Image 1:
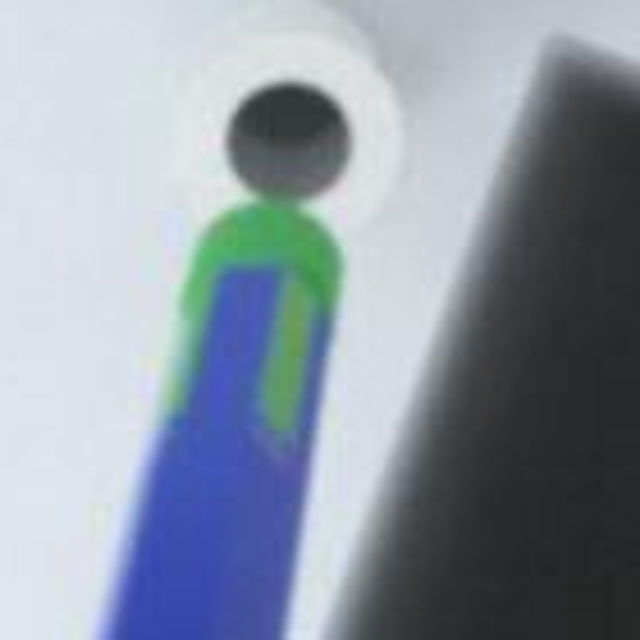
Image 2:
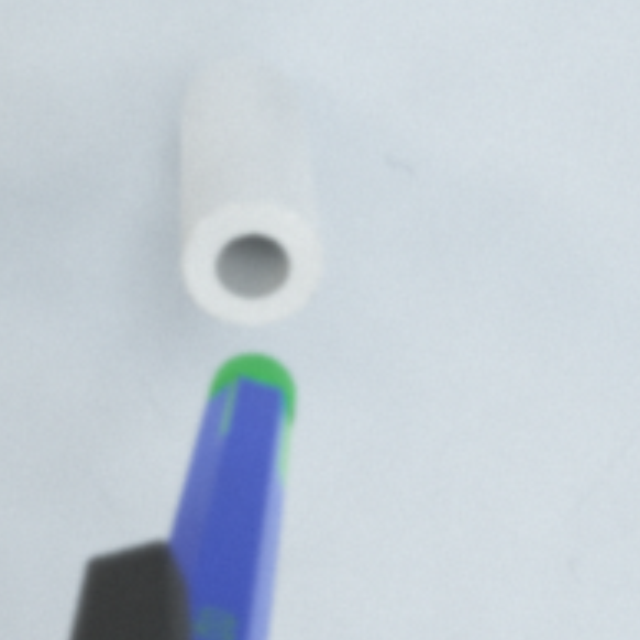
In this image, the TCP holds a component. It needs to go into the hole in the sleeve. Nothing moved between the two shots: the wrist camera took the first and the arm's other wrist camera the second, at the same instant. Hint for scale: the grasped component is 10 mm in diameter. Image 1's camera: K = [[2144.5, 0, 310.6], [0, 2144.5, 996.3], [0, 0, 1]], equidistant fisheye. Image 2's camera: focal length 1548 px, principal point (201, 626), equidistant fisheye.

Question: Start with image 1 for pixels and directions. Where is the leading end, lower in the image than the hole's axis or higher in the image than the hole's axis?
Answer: Lower
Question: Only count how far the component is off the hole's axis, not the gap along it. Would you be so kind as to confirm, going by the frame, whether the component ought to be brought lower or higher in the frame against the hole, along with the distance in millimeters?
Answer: Higher, 4 mm
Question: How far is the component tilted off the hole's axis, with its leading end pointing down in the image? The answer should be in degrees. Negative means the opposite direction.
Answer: -16
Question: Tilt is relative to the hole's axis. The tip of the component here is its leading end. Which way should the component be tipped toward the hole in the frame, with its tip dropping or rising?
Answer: dropping
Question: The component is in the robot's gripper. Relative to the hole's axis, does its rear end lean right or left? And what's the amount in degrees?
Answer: Left, 5 degrees
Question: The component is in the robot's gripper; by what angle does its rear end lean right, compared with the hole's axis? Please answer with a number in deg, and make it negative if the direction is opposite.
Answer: -5
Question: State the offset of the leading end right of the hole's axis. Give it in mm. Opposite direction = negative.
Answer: -1
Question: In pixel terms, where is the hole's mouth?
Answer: (289, 143)
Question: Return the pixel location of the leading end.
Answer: (269, 261)
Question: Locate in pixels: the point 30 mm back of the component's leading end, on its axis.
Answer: (217, 502)
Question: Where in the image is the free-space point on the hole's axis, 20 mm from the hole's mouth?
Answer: (289, 174)
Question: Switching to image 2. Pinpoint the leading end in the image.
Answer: (253, 391)
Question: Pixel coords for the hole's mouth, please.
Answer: (252, 266)
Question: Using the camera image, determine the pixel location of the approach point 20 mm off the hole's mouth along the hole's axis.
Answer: (258, 346)
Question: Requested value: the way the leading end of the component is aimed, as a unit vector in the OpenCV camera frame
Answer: [0.09, -0.45, 0.89]
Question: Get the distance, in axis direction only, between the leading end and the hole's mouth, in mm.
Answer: 36 mm
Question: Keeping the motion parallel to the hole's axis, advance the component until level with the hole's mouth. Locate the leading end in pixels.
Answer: (244, 241)
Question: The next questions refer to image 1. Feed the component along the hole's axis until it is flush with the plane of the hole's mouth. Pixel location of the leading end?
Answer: (271, 188)
